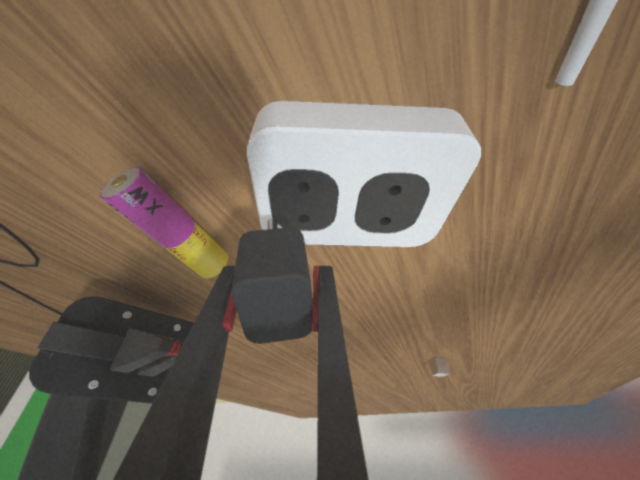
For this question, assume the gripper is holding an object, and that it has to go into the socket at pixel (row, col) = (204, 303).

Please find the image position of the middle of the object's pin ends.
(275, 238)
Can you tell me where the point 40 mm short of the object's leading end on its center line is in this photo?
(276, 307)
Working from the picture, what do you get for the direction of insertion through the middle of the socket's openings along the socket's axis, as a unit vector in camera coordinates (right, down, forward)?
[0.00, -0.78, 0.63]
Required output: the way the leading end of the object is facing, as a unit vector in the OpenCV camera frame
[-0.14, -0.60, 0.79]
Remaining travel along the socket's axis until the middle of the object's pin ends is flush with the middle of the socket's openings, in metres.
0.008 m
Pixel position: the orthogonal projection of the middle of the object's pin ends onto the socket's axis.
(302, 217)
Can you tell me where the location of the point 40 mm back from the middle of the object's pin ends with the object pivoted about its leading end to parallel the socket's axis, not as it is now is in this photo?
(263, 322)
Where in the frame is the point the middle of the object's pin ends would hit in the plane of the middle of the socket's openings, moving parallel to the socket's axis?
(276, 225)
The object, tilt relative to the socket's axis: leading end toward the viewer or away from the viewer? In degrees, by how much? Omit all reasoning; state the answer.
away, 15°
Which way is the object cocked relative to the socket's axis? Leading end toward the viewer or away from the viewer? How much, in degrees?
away, 15°
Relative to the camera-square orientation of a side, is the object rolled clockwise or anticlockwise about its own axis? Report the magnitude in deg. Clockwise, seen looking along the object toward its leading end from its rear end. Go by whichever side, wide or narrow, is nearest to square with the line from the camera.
anticlockwise, 6°
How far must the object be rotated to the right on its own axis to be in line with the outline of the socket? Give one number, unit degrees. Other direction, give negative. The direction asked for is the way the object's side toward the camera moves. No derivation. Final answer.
+2
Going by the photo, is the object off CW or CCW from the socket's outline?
It's off 2° CCW.
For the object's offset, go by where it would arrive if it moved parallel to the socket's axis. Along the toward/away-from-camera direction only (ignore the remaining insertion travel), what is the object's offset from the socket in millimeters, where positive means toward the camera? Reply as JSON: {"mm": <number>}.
{"mm": -16}
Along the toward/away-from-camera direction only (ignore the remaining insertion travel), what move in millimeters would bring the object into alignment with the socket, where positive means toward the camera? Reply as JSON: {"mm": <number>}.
{"mm": 16}
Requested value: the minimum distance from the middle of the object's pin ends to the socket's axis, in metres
0.020 m
